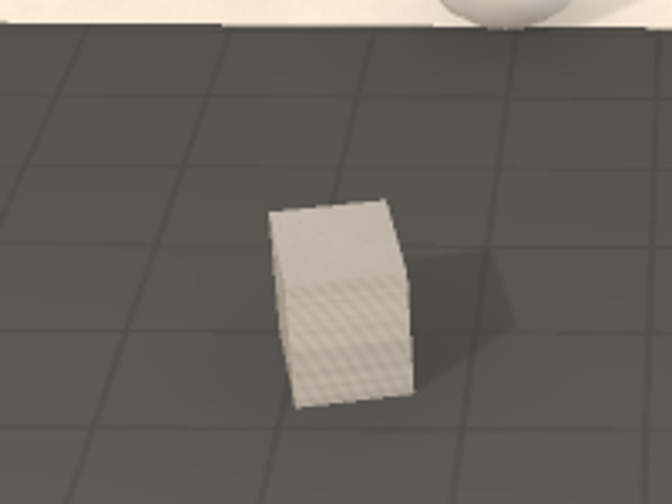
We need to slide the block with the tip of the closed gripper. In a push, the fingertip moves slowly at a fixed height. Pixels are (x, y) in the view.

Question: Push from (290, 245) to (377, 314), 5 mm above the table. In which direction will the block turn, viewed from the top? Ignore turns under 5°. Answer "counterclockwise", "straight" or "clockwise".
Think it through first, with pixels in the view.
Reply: In the view, it goes mostly right.
The center of mass is at (341, 302). Projected to the push's height, it's at (344, 342).
The push's line passes above the center of mass.
Pushing right, above the center of mass, turns it clockwise.
Answer: clockwise
